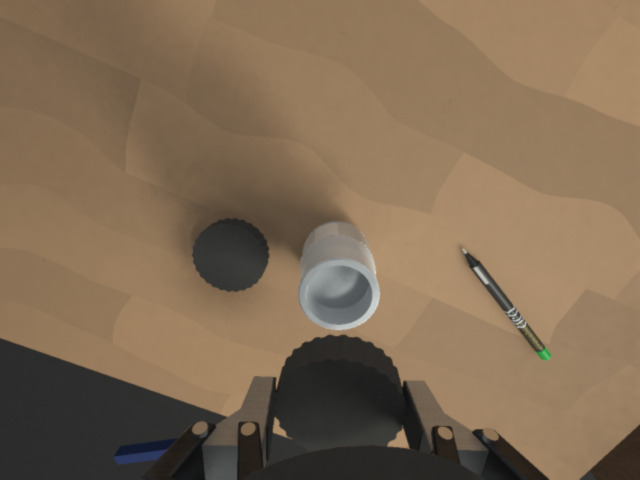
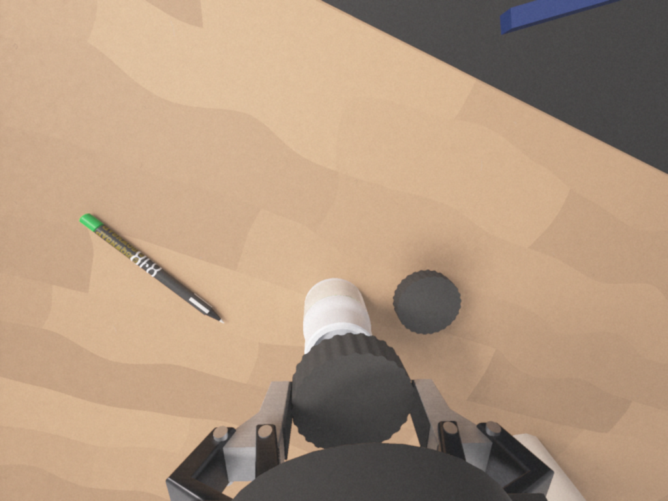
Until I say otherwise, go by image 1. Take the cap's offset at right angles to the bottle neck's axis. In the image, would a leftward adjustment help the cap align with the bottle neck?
No

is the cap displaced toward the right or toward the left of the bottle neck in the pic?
toward the left

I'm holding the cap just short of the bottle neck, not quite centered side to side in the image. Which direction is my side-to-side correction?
Rightward.

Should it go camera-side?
Yes.

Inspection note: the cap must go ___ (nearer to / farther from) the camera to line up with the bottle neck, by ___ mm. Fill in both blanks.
Nearer to, 18.4 mm

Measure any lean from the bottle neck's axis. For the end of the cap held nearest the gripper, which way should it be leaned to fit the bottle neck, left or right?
right
